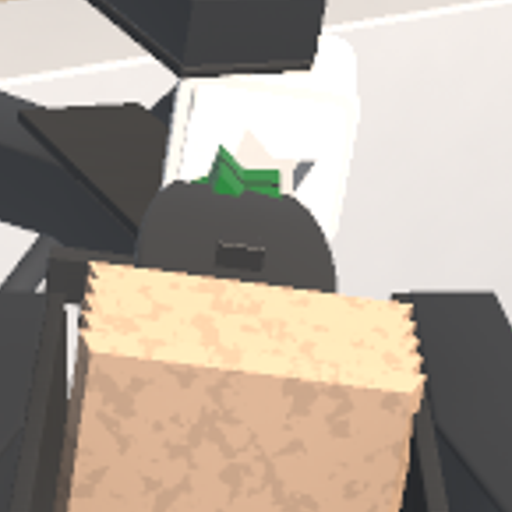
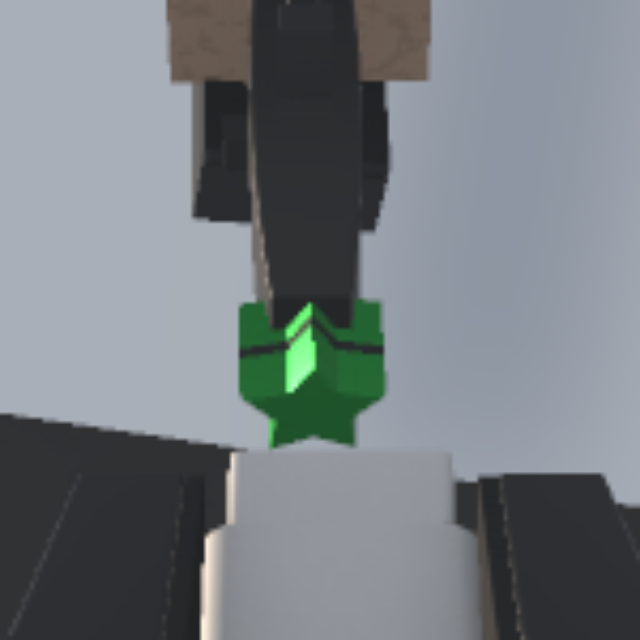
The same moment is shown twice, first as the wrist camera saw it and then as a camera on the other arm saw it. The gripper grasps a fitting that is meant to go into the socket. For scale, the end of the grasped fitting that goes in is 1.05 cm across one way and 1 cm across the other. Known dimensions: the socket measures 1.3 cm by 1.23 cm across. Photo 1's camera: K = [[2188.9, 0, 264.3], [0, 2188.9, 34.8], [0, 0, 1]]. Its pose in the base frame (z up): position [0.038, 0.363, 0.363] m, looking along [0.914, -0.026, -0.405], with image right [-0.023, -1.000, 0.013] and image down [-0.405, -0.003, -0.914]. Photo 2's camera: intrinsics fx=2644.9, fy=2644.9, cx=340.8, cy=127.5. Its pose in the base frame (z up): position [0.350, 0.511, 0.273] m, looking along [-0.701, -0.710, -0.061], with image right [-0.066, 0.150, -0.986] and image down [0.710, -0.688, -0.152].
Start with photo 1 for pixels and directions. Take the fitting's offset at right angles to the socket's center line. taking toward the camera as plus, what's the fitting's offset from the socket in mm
+2.4 mm
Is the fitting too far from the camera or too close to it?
Too close to the camera, by 2.4 mm.
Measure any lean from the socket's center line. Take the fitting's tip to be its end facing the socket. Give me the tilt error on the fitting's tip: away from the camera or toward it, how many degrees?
Away from the camera, 2°
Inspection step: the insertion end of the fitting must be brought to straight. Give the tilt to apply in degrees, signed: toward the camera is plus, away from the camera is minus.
2°
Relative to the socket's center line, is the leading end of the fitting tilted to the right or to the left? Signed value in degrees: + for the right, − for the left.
-1
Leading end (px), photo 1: [230, 192]
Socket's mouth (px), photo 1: [256, 188]
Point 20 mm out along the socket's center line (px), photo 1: [254, 274]
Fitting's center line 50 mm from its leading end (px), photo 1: [230, 437]
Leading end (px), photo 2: [313, 413]
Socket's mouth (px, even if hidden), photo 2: [341, 514]
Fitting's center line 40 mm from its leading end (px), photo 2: [300, 25]
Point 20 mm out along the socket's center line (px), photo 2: [341, 294]
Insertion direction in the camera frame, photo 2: [0.00, 0.74, -0.67]
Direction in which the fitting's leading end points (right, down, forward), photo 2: [0.03, 0.73, -0.69]
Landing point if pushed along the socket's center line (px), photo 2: [312, 491]
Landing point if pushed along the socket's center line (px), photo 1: [231, 165]
